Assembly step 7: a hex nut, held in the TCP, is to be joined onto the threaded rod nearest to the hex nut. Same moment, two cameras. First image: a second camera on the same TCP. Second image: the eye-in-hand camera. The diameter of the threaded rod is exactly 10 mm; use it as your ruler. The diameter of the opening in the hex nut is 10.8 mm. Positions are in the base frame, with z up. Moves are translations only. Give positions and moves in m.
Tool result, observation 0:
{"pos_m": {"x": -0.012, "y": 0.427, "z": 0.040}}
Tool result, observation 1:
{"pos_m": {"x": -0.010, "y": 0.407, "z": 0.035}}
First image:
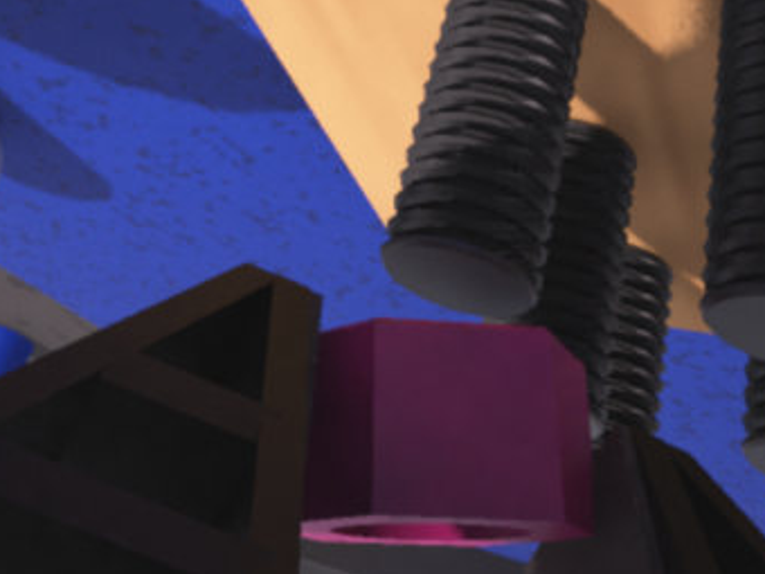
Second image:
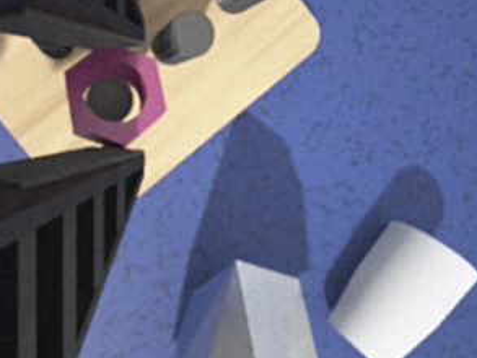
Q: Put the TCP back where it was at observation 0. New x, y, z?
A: {"x": -0.012, "y": 0.427, "z": 0.040}

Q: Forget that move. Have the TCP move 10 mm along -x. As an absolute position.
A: {"x": -0.020, "y": 0.407, "z": 0.035}
